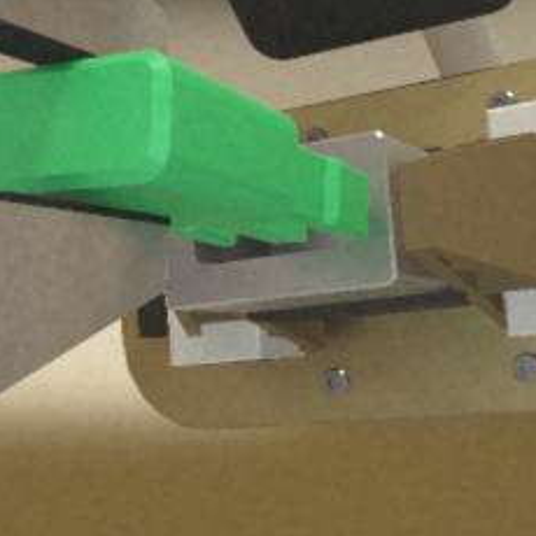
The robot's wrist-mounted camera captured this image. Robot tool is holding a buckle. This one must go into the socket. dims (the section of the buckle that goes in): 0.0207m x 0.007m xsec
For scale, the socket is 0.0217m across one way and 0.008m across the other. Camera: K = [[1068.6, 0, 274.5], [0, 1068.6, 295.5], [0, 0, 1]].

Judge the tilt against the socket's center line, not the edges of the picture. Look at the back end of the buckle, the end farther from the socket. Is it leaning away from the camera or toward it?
Away
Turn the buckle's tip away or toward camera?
away
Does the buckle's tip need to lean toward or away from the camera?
It needs to lean away from the camera.
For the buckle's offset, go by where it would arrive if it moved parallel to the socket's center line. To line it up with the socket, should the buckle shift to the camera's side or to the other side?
the other side
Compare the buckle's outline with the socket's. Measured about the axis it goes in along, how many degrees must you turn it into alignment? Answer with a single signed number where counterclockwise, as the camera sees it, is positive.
+5.4 degrees
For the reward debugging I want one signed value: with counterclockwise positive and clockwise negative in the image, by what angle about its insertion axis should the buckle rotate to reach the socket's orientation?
5.4°
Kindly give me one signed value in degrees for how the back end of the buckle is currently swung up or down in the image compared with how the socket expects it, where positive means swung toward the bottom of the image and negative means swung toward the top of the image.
-3.1°
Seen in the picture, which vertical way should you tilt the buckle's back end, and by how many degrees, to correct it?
Down, 3.1°
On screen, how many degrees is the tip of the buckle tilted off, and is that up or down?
3.1°, down
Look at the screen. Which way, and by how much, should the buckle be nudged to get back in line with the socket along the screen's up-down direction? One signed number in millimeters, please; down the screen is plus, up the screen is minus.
+2 mm
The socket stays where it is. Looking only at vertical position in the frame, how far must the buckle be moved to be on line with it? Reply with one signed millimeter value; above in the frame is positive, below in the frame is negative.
-2 mm
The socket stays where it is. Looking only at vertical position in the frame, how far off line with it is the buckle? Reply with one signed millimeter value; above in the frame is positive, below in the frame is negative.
+2 mm
